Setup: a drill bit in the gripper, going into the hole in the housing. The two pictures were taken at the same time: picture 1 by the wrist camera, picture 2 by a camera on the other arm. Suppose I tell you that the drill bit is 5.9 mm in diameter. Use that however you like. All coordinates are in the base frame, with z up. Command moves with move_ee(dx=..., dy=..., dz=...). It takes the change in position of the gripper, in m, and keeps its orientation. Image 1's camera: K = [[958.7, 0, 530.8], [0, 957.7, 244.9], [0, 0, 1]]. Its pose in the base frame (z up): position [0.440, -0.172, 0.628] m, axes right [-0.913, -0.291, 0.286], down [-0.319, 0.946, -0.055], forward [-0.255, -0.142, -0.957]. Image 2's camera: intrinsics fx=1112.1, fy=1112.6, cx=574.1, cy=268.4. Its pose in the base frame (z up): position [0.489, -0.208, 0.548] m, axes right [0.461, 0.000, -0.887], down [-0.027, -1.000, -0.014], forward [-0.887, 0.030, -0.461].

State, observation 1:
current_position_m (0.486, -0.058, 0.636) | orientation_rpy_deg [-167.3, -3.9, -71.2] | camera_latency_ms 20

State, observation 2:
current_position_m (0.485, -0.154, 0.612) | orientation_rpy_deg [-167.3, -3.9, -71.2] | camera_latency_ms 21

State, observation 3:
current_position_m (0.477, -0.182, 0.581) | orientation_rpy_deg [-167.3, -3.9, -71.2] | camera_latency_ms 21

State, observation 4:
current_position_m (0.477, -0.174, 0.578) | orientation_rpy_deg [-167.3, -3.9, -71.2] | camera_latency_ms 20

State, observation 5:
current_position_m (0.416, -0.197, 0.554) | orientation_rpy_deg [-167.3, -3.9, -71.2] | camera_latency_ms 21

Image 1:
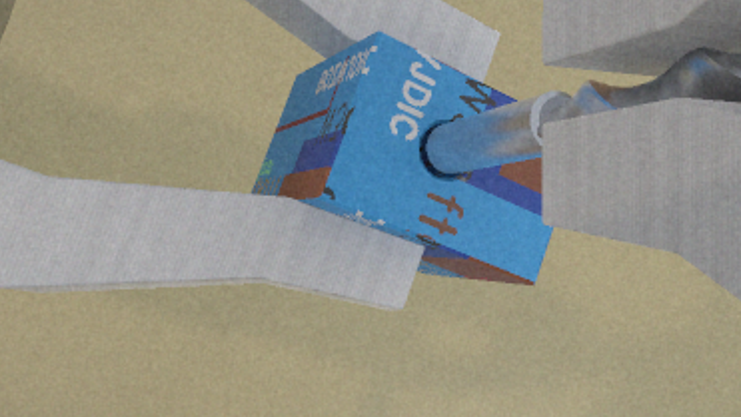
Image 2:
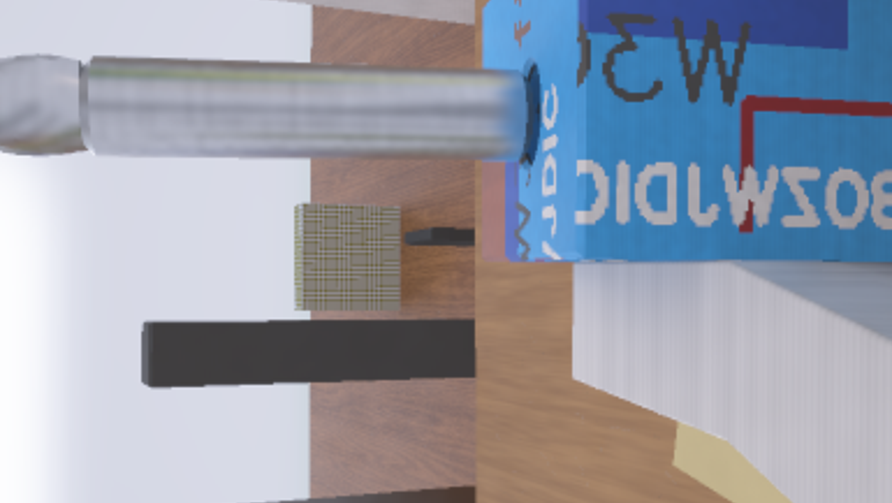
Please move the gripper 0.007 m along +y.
move_ee(dx=0.000, dy=0.007, dz=0.000)
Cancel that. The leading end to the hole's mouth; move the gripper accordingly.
move_ee(dx=0.000, dy=0.000, dz=0.000)
